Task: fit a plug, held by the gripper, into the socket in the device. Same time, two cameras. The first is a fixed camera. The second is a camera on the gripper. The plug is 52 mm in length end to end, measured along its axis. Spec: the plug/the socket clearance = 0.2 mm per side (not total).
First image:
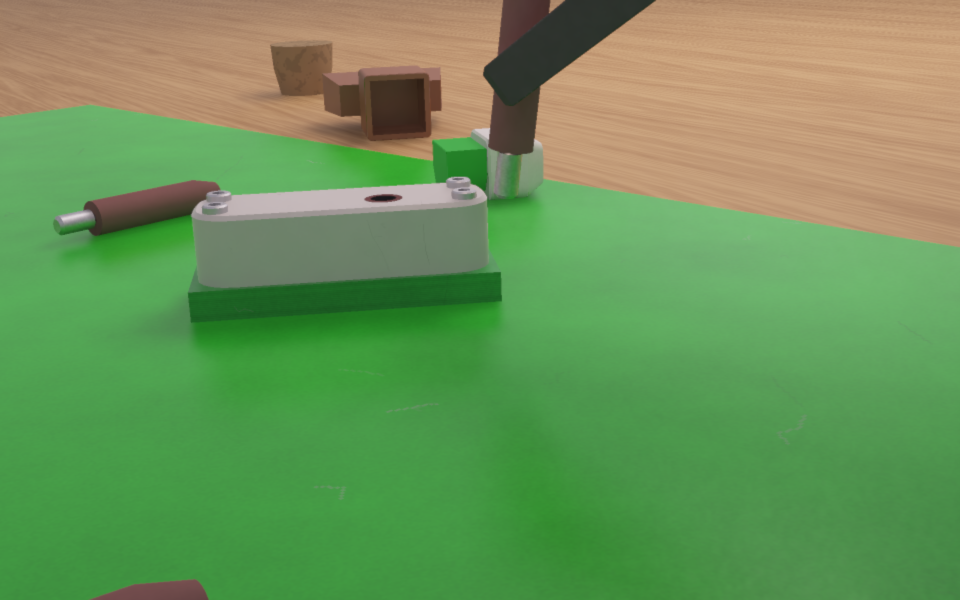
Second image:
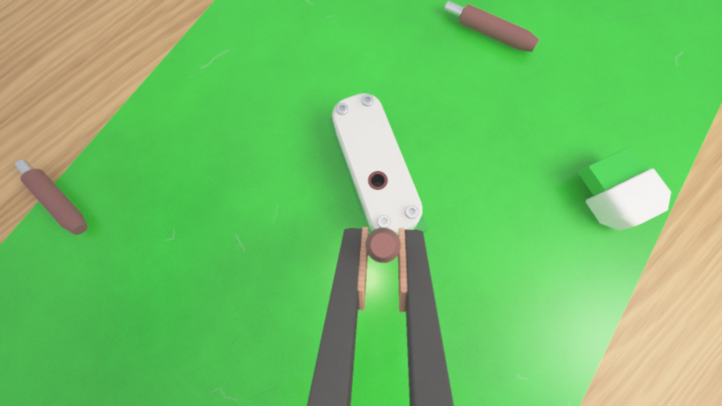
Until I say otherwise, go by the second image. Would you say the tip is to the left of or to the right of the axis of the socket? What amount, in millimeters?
right, 2 mm
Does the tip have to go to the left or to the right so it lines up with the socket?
left
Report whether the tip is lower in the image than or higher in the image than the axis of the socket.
lower
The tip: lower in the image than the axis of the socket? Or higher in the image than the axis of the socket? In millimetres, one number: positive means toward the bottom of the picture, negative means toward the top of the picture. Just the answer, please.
28
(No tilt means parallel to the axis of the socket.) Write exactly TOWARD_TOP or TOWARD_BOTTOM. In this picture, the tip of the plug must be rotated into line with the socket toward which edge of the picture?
TOWARD_BOTTOM
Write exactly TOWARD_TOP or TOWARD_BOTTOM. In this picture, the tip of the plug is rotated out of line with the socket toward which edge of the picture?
TOWARD_TOP
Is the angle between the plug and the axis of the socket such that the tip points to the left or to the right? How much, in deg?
right, 1°
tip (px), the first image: (505, 196)
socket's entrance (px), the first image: (383, 198)
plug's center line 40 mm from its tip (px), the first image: (525, 15)
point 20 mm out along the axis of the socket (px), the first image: (378, 109)
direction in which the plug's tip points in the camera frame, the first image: [-0.10, 0.94, 0.34]
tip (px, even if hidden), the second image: (383, 245)
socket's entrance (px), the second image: (377, 180)
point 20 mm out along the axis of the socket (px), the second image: (378, 163)
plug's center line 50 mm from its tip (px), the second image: (383, 245)
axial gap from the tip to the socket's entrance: 0 mm
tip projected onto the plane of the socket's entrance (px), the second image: (383, 245)
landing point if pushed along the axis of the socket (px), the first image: (505, 198)
